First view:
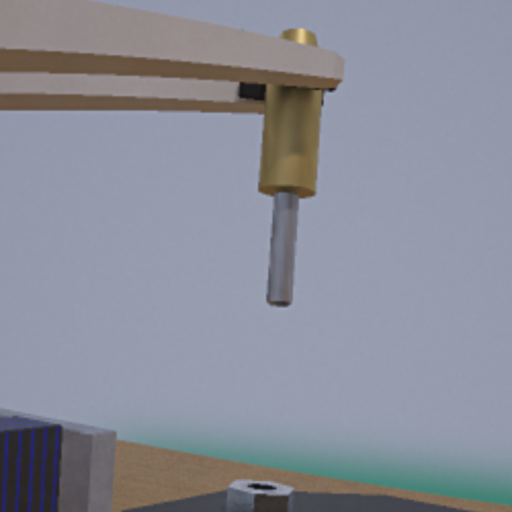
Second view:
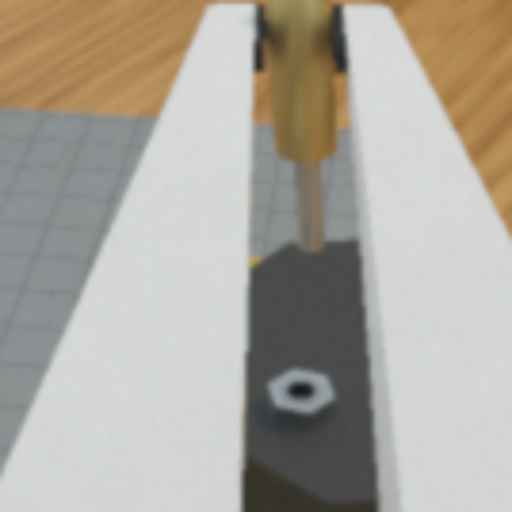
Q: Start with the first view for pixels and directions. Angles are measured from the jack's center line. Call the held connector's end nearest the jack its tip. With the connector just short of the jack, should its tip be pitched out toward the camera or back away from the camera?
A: Back away from the camera
